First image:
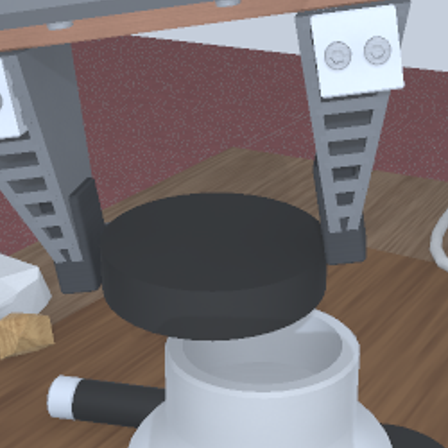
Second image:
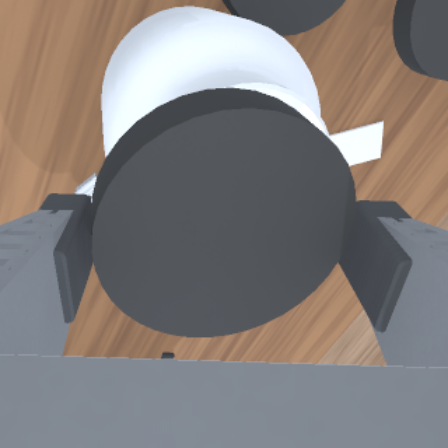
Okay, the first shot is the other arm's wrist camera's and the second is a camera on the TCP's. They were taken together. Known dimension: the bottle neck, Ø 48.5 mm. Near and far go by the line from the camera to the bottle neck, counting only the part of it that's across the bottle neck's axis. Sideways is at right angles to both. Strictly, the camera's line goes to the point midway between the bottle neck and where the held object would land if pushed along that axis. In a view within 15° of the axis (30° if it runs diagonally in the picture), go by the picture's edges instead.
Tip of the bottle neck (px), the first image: [262, 342]
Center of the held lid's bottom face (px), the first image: [216, 281]
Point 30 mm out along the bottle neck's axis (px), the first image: [264, 230]
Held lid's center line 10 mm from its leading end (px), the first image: [215, 245]
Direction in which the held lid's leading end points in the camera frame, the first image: [-0.04, 0.92, 0.39]
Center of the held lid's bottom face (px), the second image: [212, 214]
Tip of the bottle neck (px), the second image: [243, 185]
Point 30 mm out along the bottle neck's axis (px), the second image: [285, 243]
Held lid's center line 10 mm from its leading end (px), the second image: [223, 238]
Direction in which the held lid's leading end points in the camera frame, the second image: [-0.15, -0.63, 0.77]
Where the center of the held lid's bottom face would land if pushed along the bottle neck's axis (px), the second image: [198, 186]
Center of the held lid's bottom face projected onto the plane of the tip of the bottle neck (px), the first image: [216, 339]
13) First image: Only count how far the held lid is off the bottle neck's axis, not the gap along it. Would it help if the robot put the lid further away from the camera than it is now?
No
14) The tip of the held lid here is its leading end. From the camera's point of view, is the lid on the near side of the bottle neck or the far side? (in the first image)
The far side.
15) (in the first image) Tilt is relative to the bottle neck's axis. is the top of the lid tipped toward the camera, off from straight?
yes
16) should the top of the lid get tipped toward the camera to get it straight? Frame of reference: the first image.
no
